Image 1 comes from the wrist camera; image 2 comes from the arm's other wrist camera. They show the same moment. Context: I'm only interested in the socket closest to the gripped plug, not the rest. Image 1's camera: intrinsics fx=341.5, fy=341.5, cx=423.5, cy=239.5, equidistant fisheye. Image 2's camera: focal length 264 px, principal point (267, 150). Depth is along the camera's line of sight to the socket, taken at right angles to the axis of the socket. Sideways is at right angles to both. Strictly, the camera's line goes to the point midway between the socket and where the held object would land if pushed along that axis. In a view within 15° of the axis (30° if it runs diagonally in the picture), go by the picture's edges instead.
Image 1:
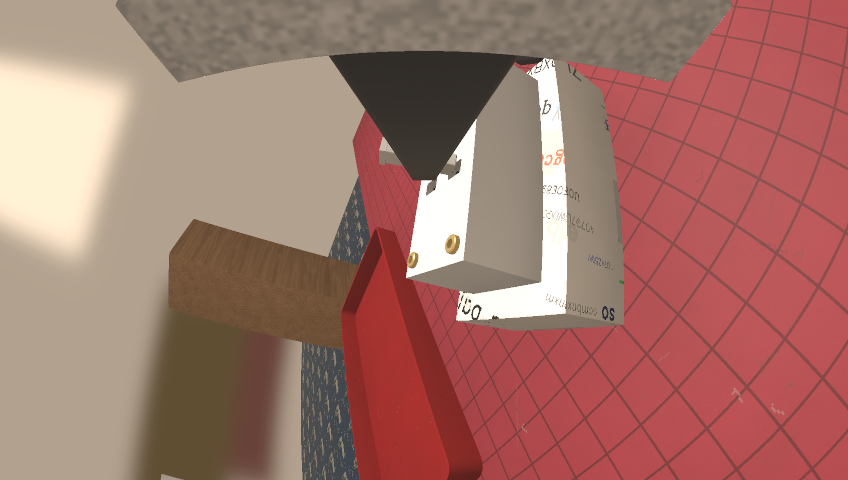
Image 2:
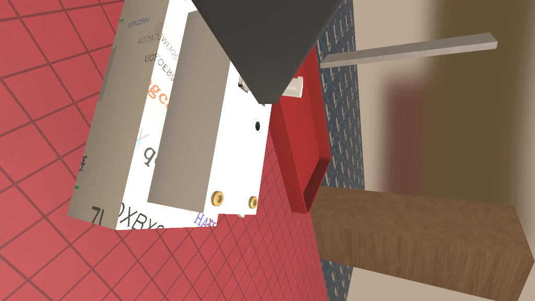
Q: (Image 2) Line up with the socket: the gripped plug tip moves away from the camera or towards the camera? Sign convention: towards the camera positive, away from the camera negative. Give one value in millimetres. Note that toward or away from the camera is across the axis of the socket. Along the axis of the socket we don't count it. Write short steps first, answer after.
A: Image 2: tip at (243, 82), socket at (243, 84)
Image 1: tip at (454, 165), socket at (454, 169)
Let g be the gap along the axis, d the offset away from image 2's camera, and s the offset downward in image 2
s ≈ -0.8 mm
In image 2 it looks 0.1 mm out along the axis: 0.84 g + 0.54 d = 0.1
In image 1 it looks -1.3 mm across the axis (down is positive): 0.89 d - 0.46 s = -1.3
Solving: g = 1.3 mm, d = -1.9 mm
Final answer: -1.9

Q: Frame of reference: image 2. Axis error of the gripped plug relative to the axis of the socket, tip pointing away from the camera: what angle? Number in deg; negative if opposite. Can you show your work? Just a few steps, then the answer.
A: If it were straight, the gripped plug would be seen about 57° from end-on
It's seen about 75° from end-on
Its back end leans 75 - 57 = 18° away from the camera, so its tip points towards the camera
Final answer: -18

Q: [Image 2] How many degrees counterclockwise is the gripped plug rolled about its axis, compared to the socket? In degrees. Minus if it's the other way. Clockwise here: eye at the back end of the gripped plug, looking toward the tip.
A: 0

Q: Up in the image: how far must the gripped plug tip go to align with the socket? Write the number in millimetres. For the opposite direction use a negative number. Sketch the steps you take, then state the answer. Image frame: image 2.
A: Tip at (243, 82), socket at (243, 84)
Gap along the axis ≈ 1.3 mm
Pushed straight in, it lands at (241, 82)
Its miss has a component of 2.0 px up in the image
Scale that way ≈ 2.49 px/mm
Offset = 2.0 / 2.49 = 0.8 mm
Final answer: -0.8

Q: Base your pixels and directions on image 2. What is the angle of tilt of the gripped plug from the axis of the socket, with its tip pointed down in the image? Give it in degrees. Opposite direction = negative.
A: -11
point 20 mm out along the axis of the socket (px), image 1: (398, 147)
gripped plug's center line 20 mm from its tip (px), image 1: (392, 153)
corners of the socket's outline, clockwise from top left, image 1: (449, 167), (461, 158), (460, 171), (447, 180)
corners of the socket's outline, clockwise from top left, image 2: (239, 74), (249, 82), (247, 93), (237, 85)
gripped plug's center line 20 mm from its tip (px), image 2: (292, 86)
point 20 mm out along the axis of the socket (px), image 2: (287, 79)
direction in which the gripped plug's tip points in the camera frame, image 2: [-0.98, -0.13, 0.15]
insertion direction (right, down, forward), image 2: [-0.88, -0.04, 0.48]
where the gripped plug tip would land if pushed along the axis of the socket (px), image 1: (457, 166)

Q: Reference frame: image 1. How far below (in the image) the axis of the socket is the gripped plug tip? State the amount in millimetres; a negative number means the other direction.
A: -1.3

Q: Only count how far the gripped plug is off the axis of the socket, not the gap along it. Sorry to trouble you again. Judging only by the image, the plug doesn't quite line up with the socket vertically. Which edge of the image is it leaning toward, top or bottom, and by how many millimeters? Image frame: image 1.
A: Top, 1.3 mm
